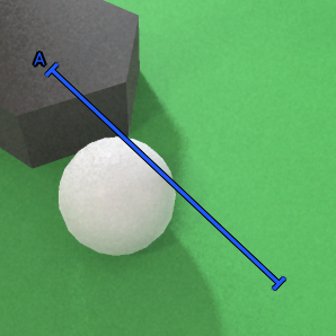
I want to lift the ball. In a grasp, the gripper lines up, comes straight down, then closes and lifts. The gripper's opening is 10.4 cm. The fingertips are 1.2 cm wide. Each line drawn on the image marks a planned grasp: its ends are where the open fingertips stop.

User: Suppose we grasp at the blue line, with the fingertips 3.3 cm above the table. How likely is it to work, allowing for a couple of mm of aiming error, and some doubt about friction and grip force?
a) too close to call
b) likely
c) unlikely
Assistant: c
